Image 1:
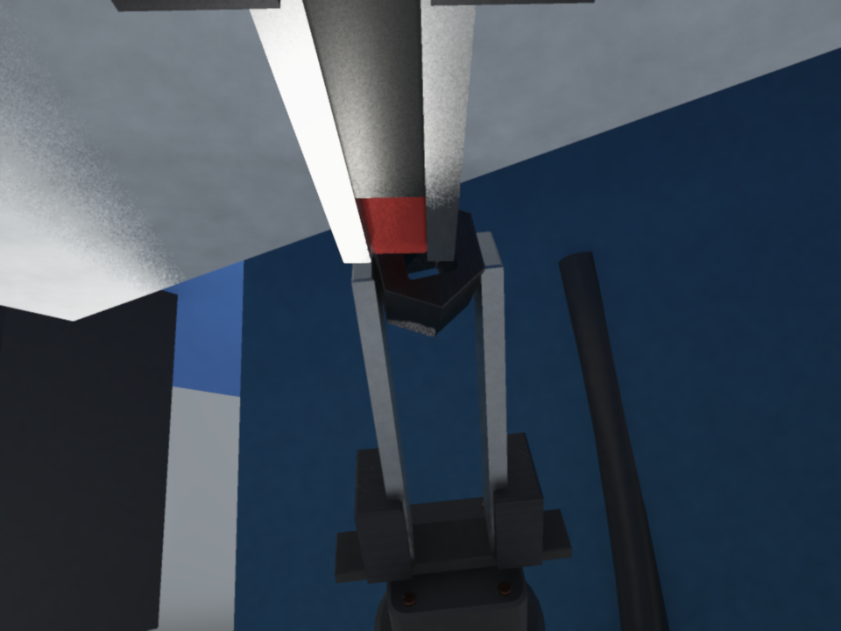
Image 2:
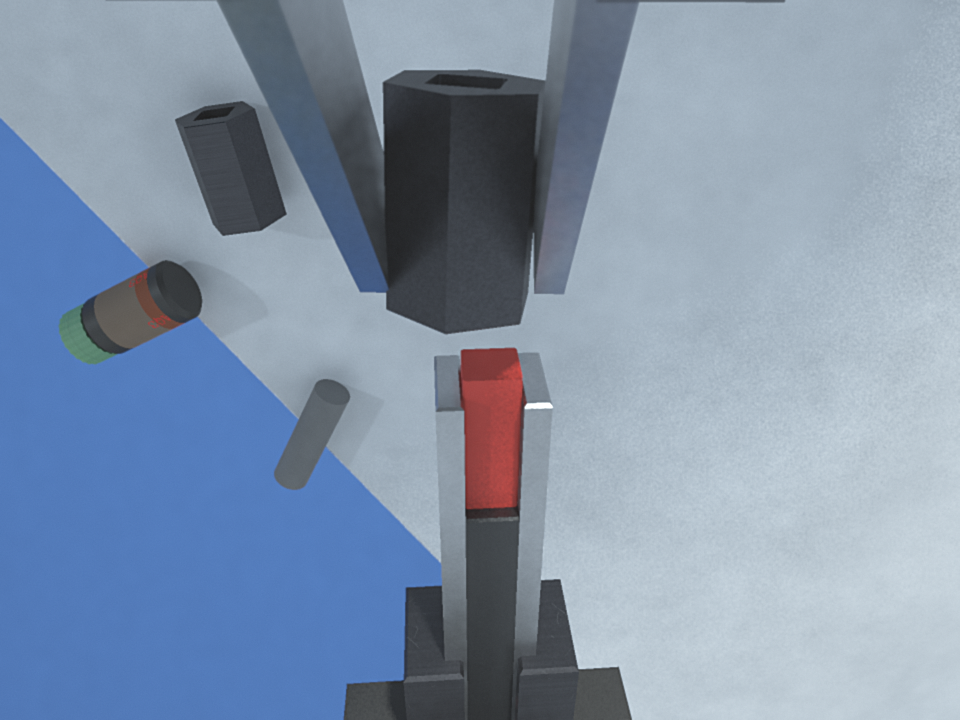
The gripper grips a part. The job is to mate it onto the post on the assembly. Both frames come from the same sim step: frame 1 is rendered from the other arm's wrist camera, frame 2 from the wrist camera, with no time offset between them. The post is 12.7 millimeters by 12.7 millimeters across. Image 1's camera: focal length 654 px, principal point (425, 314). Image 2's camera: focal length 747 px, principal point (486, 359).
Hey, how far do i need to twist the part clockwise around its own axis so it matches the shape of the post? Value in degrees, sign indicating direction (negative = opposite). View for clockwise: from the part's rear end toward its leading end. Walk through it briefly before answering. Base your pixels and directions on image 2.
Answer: Across its leading end, its midline runs from (396, 295) to (524, 309)
Matched to the post, that would run from (394, 301) to (524, 303)
So it's rolled about 13° clockwise
=> -13

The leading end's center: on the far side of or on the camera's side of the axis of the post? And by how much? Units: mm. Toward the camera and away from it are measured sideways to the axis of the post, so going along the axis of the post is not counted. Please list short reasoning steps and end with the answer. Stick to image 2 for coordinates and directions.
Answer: Image 2: leading end at (459, 302), post at (490, 363)
Image 1: leading end at (428, 250), post at (400, 227)
Let g be the gap along the axis, d the offset away from image 2's camera, and s the offset to the right in image 2
s ≈ -6.5 mm
In image 2 it looks 12.6 mm out along the axis: 0.84 g + 0.55 d + 0.01 s = 12.6
In image 1 it looks 6.7 mm out along the axis: 0.4 g - 0.92 d - 0.05 s = 6.7
Solving: g = 15.3 mm, d = -0.3 mm
=> 0.3 mm to the camera's side

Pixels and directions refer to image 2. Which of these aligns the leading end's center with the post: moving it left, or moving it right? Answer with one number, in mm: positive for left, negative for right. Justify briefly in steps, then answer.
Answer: Leading end at (459, 302), post at (490, 363)
Gap along the axis ≈ 15.3 mm
Pushed straight on, it lands at (460, 364)
Its miss has a component of 30.1 px left
Scale that way ≈ 4.62 px/mm
Offset = 30.1 / 4.62 = 6.5 mm
=> -6.5

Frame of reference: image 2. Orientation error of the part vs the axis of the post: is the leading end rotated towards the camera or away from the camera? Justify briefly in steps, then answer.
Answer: If it were straight, the part would be seen about 61° from end-on
It's seen about 66° from end-on
Its rear end leans 66 - 61 = 5° away from the camera, so its leading end points towards the camera
=> towards

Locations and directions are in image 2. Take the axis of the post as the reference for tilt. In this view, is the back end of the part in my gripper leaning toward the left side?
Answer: No

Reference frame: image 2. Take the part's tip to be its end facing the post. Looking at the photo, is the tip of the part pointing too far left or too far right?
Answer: It's pointing too far left.
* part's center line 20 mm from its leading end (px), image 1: (425, 271)
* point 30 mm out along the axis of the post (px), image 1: (405, 270)
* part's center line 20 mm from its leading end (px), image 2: (463, 207)
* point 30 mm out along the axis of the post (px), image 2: (492, 235)
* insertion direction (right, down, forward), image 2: [-0.01, 0.84, 0.54]
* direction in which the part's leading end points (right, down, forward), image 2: [-0.05, 0.88, 0.48]
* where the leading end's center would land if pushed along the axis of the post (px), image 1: (427, 226)
